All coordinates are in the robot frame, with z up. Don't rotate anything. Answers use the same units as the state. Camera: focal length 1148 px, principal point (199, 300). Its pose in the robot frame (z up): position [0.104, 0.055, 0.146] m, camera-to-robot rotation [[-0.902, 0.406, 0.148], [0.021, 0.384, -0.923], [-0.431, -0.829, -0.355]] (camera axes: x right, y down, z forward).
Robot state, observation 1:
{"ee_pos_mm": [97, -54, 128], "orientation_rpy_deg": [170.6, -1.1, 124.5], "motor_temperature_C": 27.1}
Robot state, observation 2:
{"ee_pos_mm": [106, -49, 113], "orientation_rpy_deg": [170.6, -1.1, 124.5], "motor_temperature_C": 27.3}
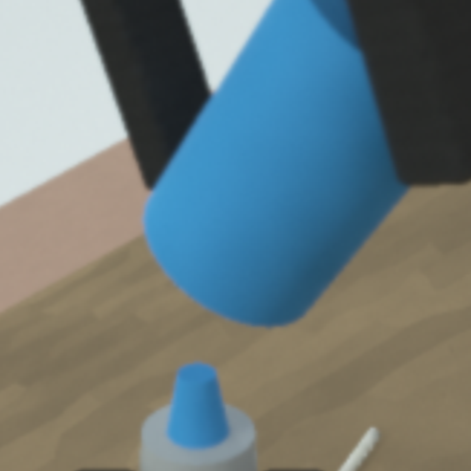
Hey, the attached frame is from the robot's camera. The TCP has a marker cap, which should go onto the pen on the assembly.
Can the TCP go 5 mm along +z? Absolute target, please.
[106, -49, 118]

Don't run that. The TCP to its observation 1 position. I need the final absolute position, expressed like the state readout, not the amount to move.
[97, -54, 128]

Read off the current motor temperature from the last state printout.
27.3 C
